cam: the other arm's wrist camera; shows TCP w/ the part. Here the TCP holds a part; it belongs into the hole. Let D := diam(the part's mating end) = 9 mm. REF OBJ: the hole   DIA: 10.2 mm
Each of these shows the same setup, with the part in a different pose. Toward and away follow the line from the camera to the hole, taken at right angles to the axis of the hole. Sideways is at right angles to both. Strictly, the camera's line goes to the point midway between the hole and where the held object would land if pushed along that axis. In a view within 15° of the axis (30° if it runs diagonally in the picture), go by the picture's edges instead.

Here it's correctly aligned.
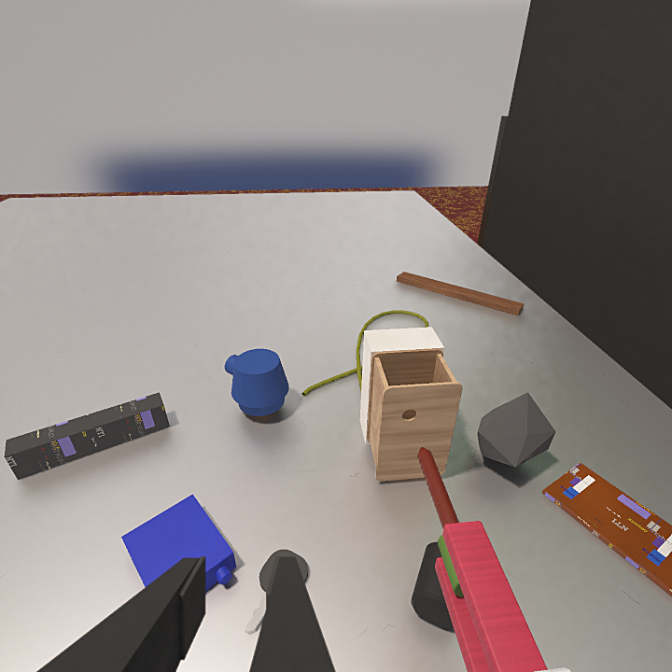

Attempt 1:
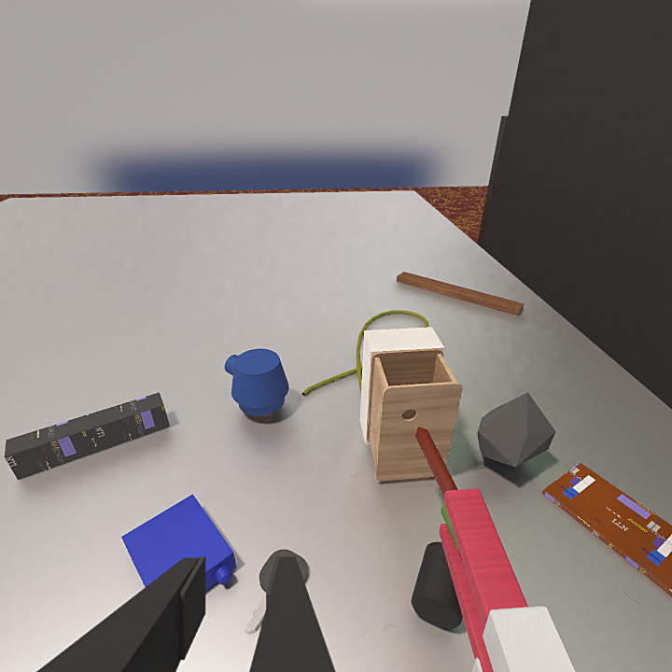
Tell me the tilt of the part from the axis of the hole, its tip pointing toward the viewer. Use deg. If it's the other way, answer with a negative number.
2

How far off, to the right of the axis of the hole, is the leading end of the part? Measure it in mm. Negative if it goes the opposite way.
2.9

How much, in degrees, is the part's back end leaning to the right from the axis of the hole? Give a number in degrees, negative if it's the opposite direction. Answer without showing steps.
4

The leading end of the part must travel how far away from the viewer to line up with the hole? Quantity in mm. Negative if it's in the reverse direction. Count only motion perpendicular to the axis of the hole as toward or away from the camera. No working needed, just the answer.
-3.5
